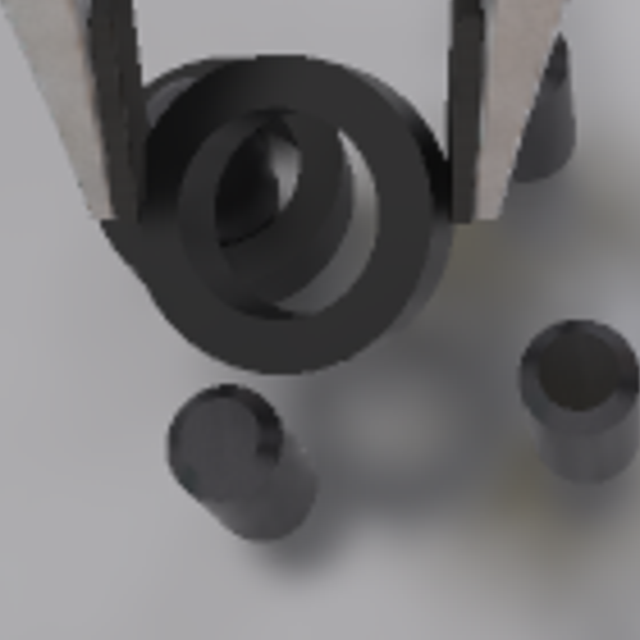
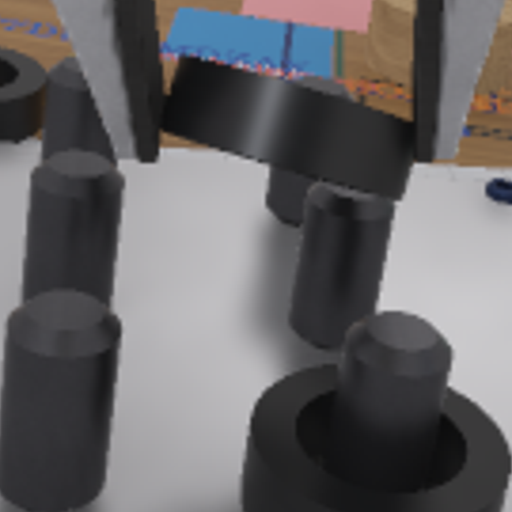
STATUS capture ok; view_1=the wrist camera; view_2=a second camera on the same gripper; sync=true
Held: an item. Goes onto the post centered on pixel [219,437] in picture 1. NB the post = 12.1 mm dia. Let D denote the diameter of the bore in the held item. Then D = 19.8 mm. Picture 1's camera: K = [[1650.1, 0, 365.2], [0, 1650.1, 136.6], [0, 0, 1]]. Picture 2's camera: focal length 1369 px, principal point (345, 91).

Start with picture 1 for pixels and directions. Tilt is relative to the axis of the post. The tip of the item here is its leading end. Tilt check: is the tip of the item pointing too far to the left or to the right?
right

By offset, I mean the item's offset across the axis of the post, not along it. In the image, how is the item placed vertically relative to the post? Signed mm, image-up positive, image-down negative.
+19.4 mm

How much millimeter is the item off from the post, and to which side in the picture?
10.5 mm to the right

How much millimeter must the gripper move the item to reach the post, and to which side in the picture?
10.5 mm to the left

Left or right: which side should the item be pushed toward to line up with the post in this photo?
left

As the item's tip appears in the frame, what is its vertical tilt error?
Tip tilted up
